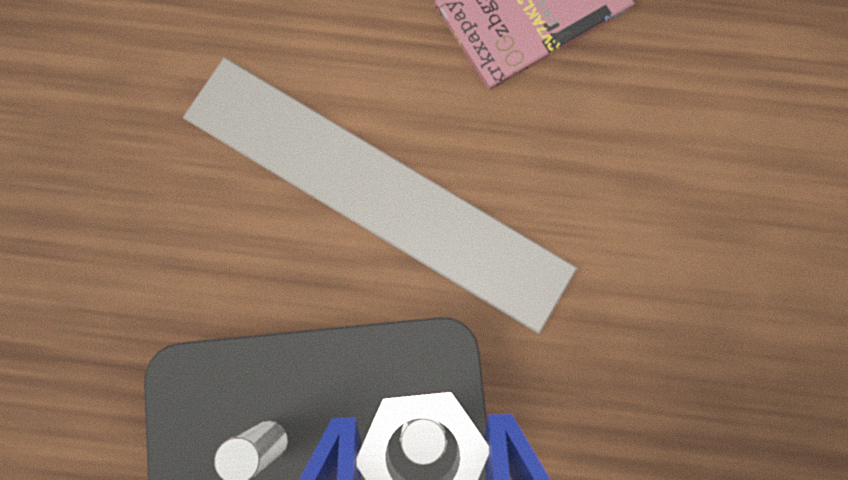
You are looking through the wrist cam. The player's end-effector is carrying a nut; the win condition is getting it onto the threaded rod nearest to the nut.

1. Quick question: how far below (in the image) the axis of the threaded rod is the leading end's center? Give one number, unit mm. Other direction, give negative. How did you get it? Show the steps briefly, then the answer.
Leading end at (422, 447), threaded rod at (423, 441)
Gap along the axis ≈ 57.9 mm
Pushed straight on, it lands at (422, 416)
Its miss has a component of 25.2 px toward the top of the picture
Scale that way ≈ 4.02 px/mm
Offset = 25.2 / 4.02 = 6.3 mm
So: -6.3

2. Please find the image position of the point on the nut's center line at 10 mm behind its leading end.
(422, 455)

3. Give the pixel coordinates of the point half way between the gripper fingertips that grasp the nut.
(422, 428)

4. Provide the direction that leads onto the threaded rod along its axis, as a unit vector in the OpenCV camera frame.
[0.00, 0.15, 0.99]

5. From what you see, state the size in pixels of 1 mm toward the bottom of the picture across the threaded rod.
4.0

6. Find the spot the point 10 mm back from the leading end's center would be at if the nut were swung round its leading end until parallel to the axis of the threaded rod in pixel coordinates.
(422, 455)
